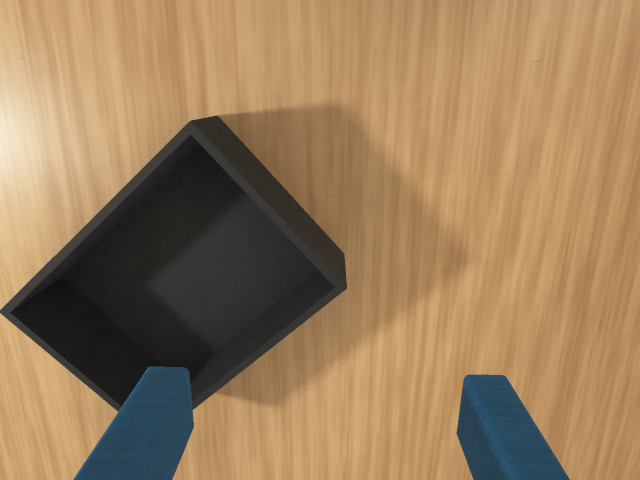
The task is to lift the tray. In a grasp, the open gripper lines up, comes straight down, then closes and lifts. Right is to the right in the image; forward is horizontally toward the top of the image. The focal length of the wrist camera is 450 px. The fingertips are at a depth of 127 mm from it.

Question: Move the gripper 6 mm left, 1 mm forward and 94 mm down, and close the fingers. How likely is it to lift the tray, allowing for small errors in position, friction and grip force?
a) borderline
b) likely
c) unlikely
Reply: a

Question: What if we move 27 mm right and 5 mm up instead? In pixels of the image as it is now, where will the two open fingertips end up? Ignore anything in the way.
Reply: (285, 410) and (563, 417)

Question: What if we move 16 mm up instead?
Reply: (173, 440) and (477, 448)

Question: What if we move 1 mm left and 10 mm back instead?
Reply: (190, 426) and (451, 434)

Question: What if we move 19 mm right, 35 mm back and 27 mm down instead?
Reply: (275, 433) and (483, 438)
